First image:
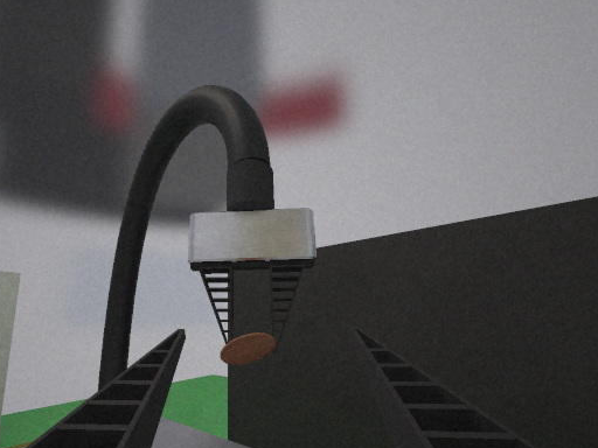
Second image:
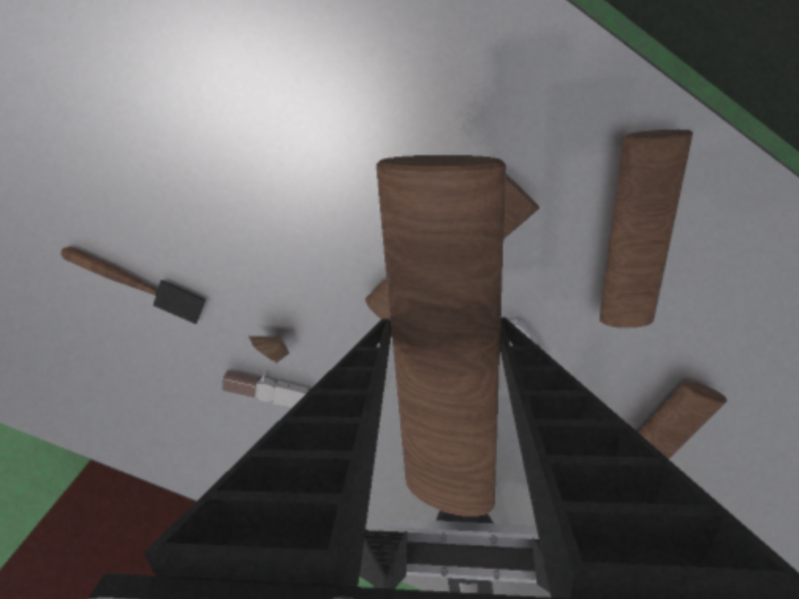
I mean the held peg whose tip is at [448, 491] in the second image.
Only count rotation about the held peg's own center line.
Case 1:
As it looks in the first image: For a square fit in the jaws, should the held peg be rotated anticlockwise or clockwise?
Clockwise
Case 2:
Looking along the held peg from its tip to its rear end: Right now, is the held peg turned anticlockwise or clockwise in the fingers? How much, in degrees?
17 deg anticlockwise
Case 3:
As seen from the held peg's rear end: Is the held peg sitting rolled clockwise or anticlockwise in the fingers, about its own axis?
Clockwise
